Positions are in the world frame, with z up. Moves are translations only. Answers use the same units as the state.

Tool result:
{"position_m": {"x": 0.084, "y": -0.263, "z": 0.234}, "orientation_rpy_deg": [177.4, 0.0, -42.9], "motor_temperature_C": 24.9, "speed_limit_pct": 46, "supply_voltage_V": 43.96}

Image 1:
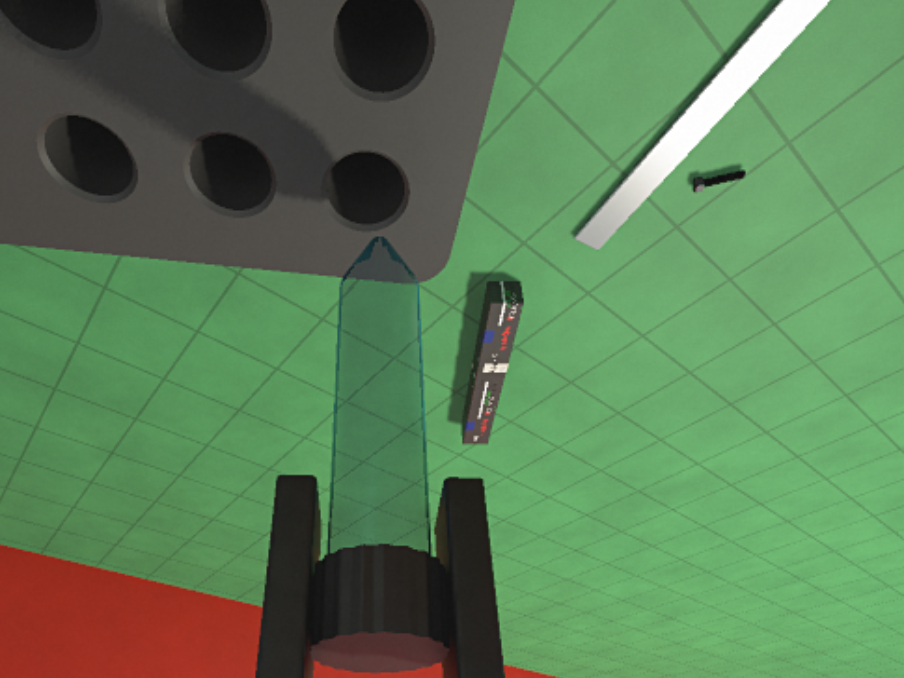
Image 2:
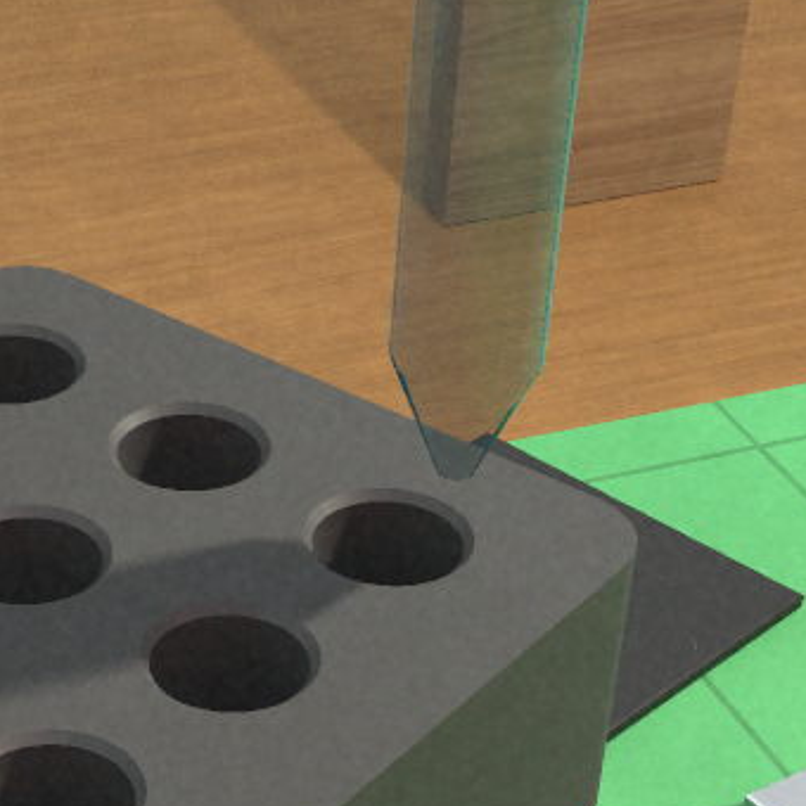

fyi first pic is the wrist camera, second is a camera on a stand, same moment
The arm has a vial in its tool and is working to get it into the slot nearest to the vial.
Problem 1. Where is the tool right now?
{"x": 0.084, "y": -0.263, "z": 0.234}

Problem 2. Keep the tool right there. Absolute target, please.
{"x": 0.084, "y": -0.263, "z": 0.234}

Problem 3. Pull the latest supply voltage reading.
43.96 V
